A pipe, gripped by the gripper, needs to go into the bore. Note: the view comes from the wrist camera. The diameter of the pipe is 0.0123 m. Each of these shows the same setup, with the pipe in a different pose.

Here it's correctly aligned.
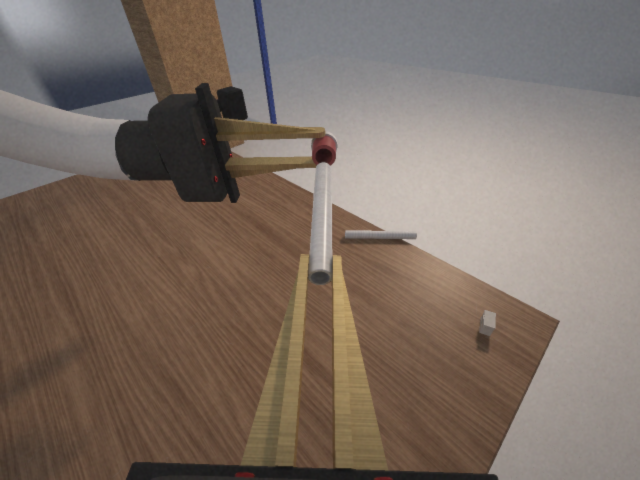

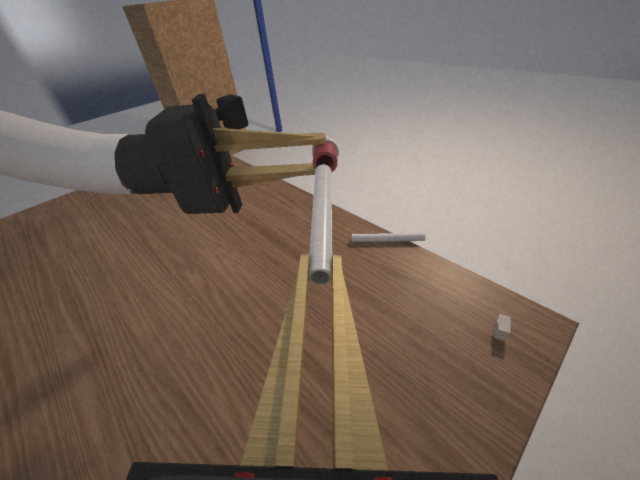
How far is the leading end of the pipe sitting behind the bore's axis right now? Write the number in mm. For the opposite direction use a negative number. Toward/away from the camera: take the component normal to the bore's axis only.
1.0
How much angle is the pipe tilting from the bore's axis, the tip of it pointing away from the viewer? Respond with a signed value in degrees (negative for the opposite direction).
1
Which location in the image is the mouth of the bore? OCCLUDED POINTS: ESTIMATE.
(325, 163)
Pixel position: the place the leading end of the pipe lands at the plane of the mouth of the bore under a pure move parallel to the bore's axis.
(323, 164)

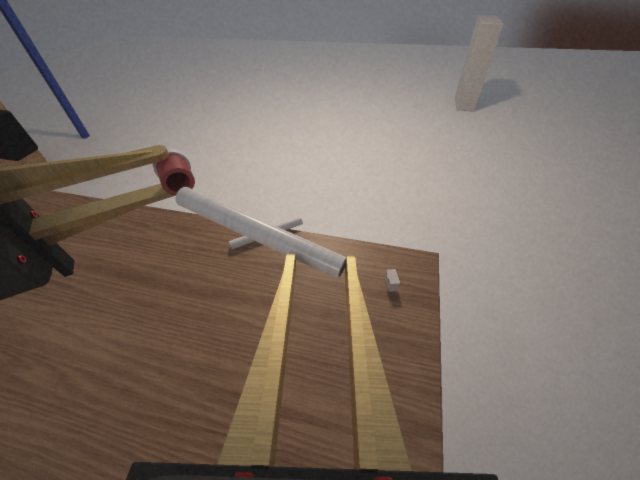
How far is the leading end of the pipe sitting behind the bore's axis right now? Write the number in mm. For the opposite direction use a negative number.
1.9
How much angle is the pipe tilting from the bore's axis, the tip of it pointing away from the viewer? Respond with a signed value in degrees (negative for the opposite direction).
-5
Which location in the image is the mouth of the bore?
(178, 182)
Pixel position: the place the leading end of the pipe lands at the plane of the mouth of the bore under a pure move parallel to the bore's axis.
(179, 184)

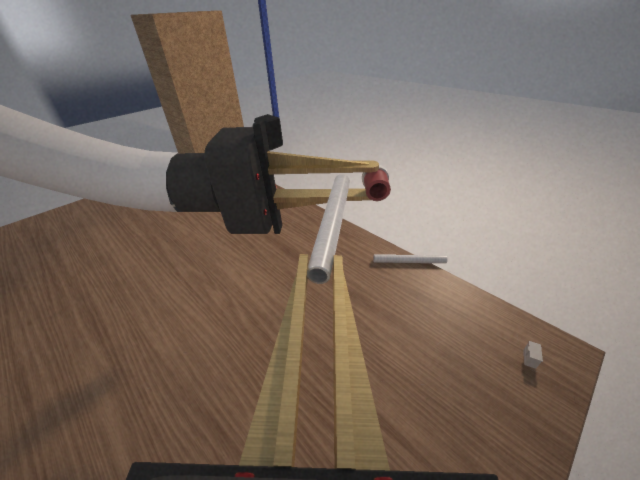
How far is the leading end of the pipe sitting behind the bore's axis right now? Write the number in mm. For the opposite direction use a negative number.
-16.3
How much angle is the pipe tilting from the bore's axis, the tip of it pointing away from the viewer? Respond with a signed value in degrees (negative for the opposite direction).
5
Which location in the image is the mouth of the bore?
(378, 190)
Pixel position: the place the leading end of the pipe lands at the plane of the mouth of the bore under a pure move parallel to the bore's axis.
(342, 179)
